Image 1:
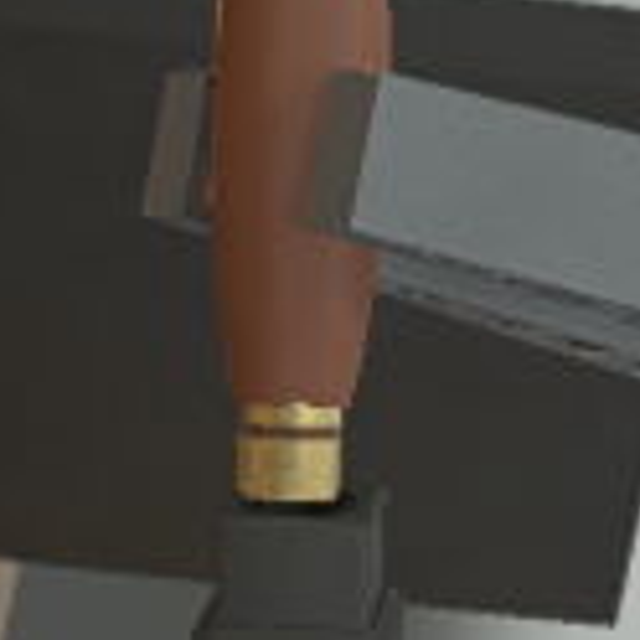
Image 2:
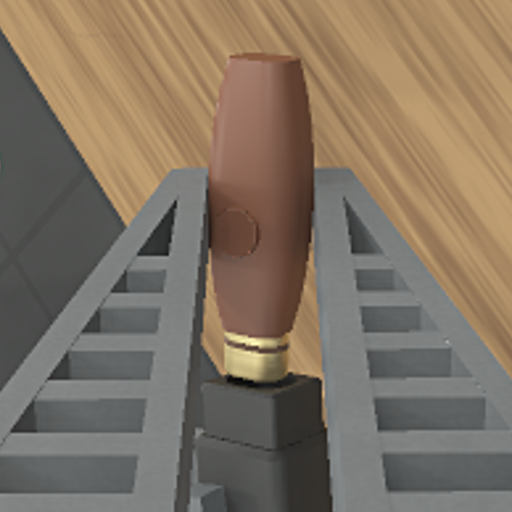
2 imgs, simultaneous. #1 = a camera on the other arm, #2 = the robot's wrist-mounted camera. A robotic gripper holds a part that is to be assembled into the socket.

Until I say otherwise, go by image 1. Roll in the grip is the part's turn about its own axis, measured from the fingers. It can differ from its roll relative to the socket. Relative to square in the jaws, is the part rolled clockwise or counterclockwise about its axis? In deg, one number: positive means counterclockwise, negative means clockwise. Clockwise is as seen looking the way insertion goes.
-31
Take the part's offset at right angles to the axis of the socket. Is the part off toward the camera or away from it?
toward
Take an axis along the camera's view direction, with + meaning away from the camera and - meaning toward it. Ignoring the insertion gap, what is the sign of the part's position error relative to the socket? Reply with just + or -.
-
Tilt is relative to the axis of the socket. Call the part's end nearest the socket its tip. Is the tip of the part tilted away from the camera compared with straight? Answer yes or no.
no
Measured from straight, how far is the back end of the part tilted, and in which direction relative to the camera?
7°, away from the camera
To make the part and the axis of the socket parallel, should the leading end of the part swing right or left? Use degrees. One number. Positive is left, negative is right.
-1
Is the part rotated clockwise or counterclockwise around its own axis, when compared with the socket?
Counterclockwise
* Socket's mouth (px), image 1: (300, 500)
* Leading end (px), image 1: (288, 495)
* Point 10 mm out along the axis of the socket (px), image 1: (302, 349)
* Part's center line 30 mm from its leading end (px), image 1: (302, 26)
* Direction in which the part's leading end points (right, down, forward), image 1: [-0.03, 0.99, 0.16]
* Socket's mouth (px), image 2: (261, 379)
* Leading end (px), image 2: (256, 372)
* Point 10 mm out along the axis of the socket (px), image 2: (257, 304)
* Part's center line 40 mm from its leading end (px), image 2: (264, 71)
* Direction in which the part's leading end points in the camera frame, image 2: [-0.03, 0.98, 0.19]
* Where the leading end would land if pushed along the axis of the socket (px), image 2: (256, 376)
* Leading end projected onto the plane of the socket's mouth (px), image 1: (287, 504)
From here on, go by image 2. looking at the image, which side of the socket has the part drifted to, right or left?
left
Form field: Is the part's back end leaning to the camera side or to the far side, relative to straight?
The back end leans 5° to the camera side.
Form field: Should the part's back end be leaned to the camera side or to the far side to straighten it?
The back end should be leaned 5° to the far side.
